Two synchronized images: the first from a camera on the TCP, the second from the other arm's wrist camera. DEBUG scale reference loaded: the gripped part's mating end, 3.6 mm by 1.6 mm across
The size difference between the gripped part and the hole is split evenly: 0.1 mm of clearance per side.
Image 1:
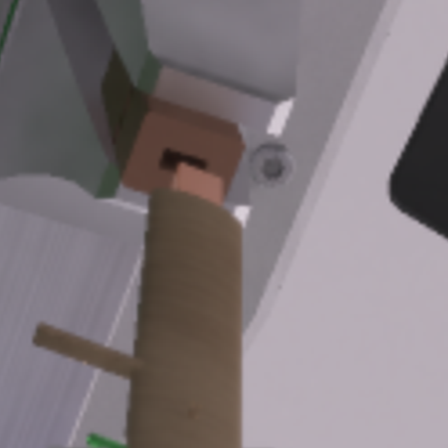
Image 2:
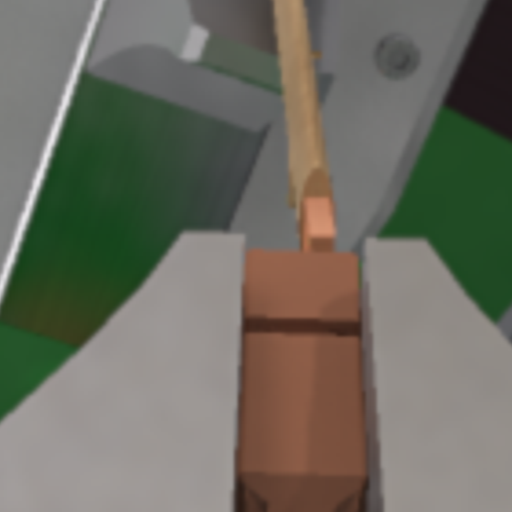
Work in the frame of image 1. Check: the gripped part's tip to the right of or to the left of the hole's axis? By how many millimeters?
0.8 mm right

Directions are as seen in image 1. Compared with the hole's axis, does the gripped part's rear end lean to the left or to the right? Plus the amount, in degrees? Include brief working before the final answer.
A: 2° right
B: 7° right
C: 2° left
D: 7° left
Leading end at [197, 178]
30 mm back along its center line: [188, 344]
If it were straight, that would be at [248, 347]
The difference has a component of 55.7 px to the left
At about 14.88 px/mm, that's 55.7 / 14.88 = 3.7 mm
Its rear end leans asin(3.7 / 30) = 7° that way, so its leading end points to the right
Final answer: D

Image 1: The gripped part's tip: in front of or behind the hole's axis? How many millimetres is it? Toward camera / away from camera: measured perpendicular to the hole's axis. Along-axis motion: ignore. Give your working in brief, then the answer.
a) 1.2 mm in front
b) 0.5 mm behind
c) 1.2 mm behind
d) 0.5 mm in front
Image 1: leading end at [197, 178], hole at [183, 164]
Image 2: leading end at [321, 262], hole at [299, 315]
Let g be the gap along the axis, d the offset away from image 1's camera, and s the offset to the right in image 1
s ≈ 0.8 mm
In image 1 it looks 1.4 mm out along the axis: 0.38 g + 0.93 d - 0.01 s = 1.4
In image 2 it looks 1.4 mm across the axis (right is positive): -0.78 d + 0.62 s = 1.4
Solving: g = 6.5 mm, d = -1.2 mm
Final answer: a

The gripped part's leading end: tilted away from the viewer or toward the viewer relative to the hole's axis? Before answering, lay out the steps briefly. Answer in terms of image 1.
Leading end at [197, 178]
30 mm back along its center line: [188, 344]
If it were straight, that would be at [248, 347]
The difference has a component of 19.1 px toward the viewer
At about 13.39 px/mm, that's 19.1 / 13.39 = 1.4 mm
Its rear end leans asin(1.4 / 30) = 3° that way, so its leading end points away from the viewer
Final answer: Away
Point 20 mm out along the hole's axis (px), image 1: [212, 265]
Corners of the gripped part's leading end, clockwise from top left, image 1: [179, 161], [222, 178], [215, 196], [172, 179]
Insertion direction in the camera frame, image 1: [-0.10, -0.58, 0.81]
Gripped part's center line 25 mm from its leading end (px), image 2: [304, 128]
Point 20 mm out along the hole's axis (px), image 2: [299, 159]
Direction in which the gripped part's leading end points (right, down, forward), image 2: [0.04, 0.48, -0.88]
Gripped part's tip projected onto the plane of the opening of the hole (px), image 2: [322, 317]
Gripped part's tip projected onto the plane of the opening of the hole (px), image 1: [188, 148]

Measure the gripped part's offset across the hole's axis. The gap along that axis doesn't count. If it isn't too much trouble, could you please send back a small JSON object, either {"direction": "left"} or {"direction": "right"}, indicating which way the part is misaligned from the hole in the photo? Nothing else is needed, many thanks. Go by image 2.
{"direction": "right"}

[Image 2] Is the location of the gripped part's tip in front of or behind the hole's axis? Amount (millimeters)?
0.1 mm behind
